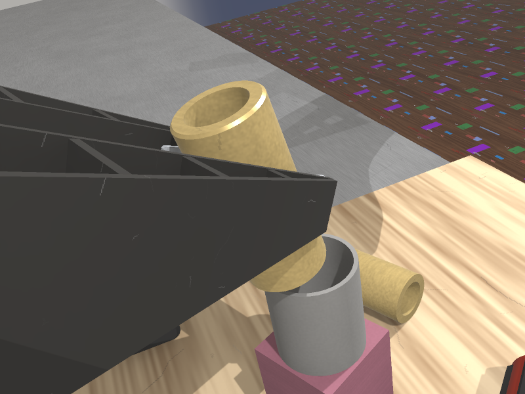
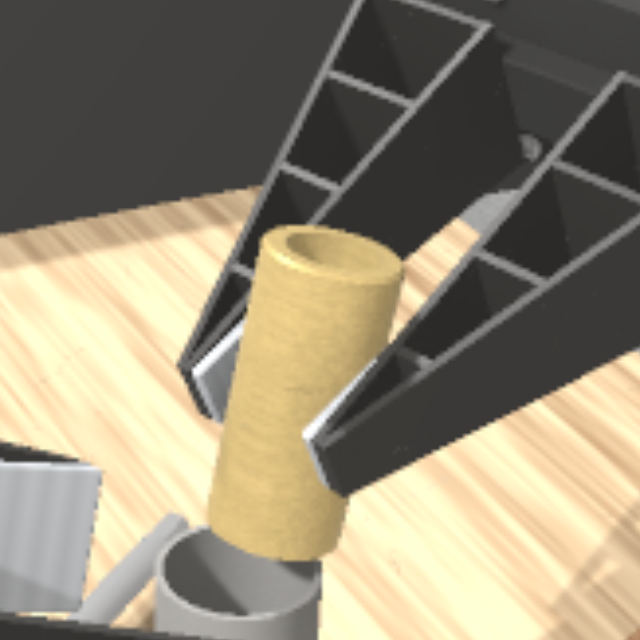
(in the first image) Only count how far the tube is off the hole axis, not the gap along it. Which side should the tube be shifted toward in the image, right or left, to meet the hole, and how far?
Right, 5.9 mm
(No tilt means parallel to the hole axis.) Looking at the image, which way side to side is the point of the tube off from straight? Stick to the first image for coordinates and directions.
Right
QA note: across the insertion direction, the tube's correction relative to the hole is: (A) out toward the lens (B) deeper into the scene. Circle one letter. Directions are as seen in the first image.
B
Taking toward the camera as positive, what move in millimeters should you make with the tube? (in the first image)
-3.8 mm
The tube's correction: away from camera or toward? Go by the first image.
Away from the camera.
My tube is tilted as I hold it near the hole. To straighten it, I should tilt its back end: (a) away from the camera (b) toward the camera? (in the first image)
a
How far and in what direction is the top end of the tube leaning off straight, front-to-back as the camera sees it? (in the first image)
5° toward the camera
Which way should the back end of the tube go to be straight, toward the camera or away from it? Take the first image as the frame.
Away from the camera, by 5°.
